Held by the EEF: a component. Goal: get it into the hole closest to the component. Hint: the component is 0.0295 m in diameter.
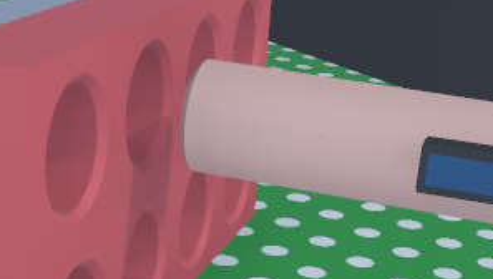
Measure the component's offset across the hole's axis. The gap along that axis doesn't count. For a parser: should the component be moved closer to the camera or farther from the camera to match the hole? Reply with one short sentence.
It should be moved closer to the camera.
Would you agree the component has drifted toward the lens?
No
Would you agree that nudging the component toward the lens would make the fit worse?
No
